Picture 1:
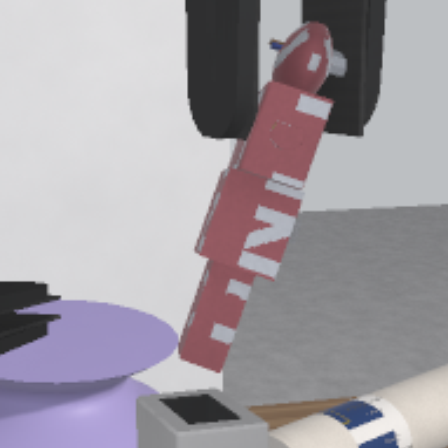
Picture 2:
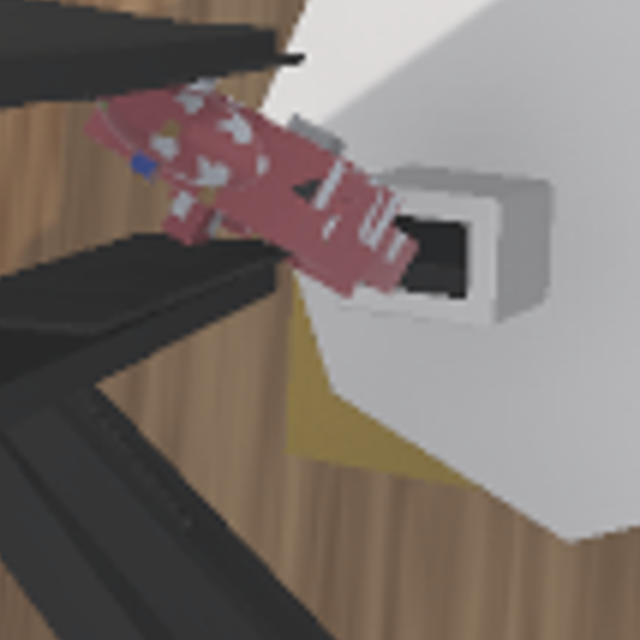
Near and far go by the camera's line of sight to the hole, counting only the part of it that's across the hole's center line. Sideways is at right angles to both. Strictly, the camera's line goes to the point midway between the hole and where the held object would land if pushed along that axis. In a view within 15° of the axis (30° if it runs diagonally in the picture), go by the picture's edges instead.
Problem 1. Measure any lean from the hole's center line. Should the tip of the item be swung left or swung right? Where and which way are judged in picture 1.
It should be swung right.

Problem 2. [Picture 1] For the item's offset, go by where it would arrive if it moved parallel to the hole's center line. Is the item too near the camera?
No

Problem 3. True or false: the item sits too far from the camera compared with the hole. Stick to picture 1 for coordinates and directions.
True

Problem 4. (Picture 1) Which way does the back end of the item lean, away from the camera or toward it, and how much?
Away from the camera, 7 degrees.
